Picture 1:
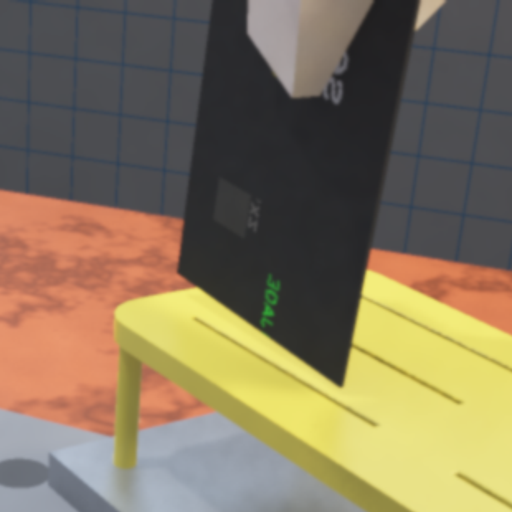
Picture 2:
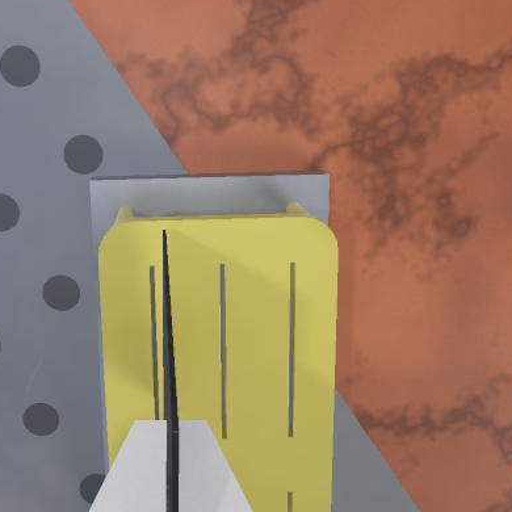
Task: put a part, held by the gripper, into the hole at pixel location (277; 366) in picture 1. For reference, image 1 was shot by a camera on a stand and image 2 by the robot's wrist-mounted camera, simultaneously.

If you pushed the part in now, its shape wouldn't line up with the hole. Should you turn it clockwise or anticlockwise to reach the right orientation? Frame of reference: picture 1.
Turn it anticlockwise.
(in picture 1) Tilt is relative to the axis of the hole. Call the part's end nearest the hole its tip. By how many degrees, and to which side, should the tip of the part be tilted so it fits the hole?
3° to the right
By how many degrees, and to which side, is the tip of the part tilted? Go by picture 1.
3° to the left
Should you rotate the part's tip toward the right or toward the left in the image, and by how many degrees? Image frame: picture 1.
Toward the right, 3°
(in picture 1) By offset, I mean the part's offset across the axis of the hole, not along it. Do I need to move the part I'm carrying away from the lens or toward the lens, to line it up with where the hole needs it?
I need to move it toward the lens.
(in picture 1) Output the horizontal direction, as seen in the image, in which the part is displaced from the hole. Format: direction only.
left
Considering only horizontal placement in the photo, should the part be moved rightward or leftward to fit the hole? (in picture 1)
It should be moved rightward.
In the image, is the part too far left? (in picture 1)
Yes
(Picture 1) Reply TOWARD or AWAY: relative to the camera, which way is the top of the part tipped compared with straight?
TOWARD
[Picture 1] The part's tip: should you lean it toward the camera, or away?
toward
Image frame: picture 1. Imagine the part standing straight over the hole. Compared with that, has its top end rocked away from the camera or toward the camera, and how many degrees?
Toward the camera, 2 degrees.
